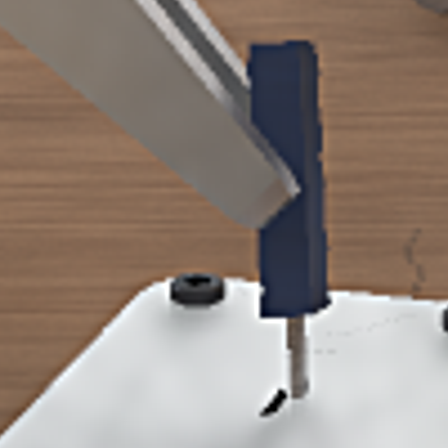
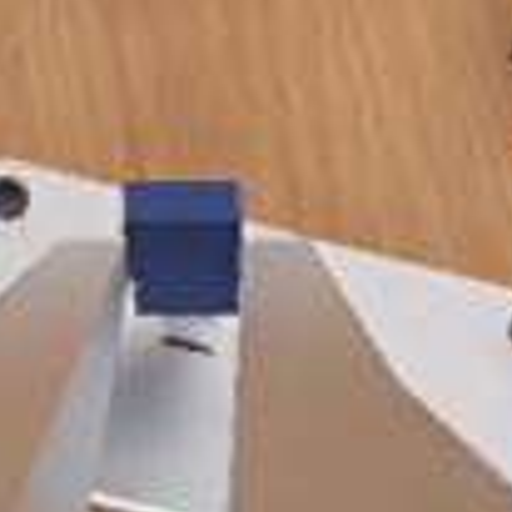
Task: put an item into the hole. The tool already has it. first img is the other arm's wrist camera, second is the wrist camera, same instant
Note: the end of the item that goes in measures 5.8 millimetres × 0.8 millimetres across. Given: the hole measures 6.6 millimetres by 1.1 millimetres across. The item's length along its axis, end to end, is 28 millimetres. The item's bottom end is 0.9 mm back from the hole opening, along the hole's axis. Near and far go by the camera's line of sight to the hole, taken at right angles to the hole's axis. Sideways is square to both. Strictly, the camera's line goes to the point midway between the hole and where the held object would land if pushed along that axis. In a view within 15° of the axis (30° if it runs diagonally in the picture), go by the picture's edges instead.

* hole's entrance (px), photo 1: (276, 403)
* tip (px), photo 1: (300, 395)
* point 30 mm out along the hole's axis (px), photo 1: (279, 39)
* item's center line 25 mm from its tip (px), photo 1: (284, 80)
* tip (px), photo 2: (191, 323)
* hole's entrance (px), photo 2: (187, 345)
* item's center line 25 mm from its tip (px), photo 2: (181, 215)
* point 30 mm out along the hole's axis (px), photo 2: (267, 190)
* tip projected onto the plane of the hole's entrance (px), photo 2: (189, 327)
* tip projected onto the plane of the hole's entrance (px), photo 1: (300, 405)
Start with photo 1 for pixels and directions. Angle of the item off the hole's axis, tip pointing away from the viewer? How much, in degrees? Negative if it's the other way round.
-16
